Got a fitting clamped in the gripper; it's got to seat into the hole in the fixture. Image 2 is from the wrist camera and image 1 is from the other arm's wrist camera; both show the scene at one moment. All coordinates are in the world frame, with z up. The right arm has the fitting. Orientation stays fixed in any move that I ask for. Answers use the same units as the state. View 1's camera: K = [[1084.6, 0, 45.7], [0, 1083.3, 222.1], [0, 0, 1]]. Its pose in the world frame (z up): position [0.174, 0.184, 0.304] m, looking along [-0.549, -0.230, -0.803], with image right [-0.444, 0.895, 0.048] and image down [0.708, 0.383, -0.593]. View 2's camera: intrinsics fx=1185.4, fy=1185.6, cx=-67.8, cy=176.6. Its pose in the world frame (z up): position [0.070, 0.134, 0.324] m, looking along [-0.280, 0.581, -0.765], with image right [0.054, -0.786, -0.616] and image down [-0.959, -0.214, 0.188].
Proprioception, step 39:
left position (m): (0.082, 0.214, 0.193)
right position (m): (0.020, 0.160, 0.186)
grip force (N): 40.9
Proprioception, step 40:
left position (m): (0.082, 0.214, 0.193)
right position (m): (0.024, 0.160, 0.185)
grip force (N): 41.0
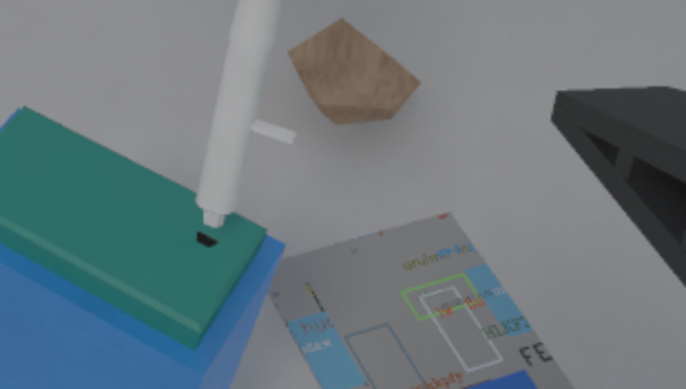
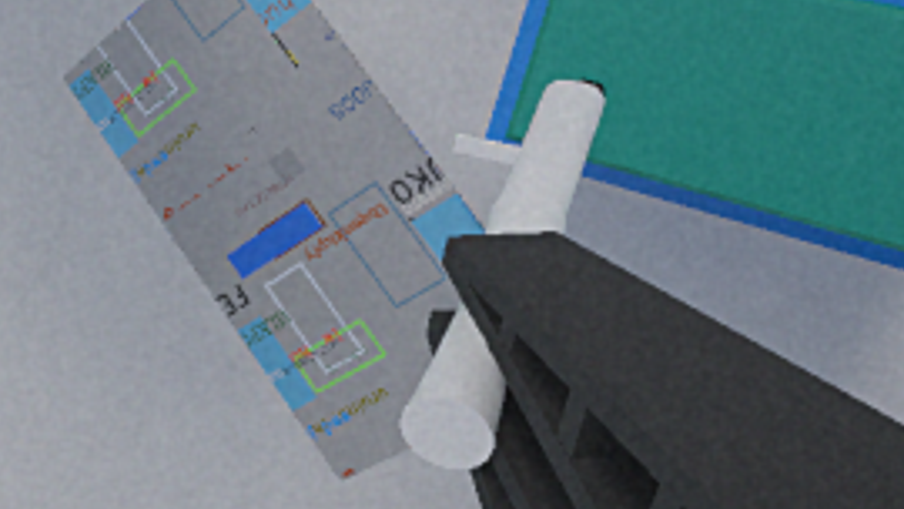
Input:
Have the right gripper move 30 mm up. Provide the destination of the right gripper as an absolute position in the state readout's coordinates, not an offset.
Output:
(0.024, 0.160, 0.215)
